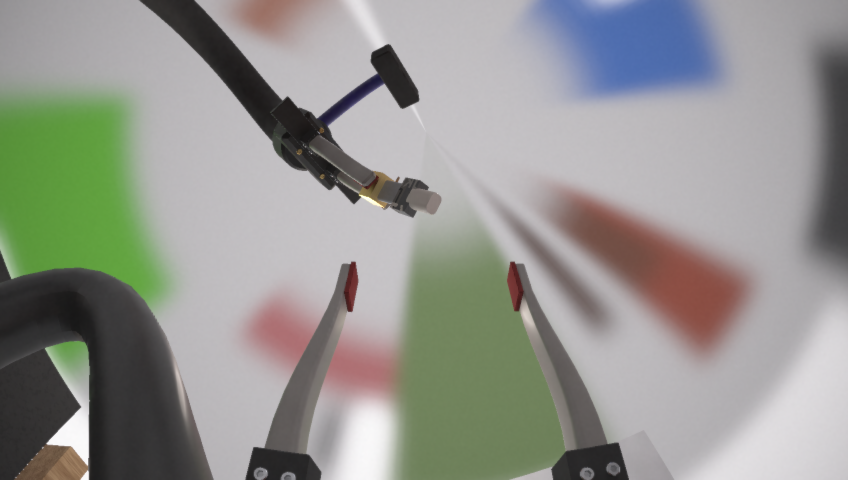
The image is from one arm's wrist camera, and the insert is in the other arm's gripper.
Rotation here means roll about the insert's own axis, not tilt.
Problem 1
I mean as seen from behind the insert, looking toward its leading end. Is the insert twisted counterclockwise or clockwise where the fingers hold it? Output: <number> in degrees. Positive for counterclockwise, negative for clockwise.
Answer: -13
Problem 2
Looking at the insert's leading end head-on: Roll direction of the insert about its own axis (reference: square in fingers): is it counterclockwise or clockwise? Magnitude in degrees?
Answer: Counterclockwise, 13°
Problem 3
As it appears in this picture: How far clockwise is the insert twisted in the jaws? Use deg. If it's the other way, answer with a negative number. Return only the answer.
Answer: -13
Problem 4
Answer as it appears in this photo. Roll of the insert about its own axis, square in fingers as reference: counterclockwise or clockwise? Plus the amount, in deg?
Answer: Counterclockwise, 13°
